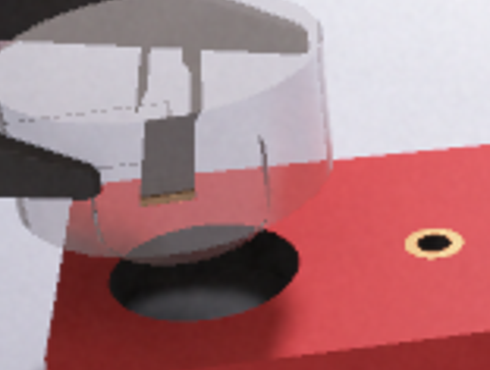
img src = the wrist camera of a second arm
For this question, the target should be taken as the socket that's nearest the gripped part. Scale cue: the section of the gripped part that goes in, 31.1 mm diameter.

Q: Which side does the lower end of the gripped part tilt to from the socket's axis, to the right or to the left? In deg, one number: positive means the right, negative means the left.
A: 3
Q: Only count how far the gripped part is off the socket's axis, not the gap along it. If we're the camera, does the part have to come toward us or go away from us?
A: toward us
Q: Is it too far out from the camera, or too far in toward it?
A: Too far out from the camera, 2.1 mm.
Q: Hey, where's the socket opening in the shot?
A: x=205, y=269
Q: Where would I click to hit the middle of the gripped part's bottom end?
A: x=186, y=219
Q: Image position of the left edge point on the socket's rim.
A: x=108, y=283
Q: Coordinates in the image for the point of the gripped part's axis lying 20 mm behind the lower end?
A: x=170, y=121
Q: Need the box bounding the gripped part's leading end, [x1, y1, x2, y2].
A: [102, 179, 268, 264]
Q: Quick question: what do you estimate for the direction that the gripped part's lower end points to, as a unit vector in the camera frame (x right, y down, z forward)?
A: [0.03, 0.91, 0.41]
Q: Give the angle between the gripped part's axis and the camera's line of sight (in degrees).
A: 60
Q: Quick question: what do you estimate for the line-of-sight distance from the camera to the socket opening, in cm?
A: 26.5 cm
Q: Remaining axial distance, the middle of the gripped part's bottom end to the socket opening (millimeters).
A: 9.6 mm
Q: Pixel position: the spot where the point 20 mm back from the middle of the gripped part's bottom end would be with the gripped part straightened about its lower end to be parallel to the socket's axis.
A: x=175, y=119
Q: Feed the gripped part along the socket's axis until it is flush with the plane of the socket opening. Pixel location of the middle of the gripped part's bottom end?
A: x=191, y=265
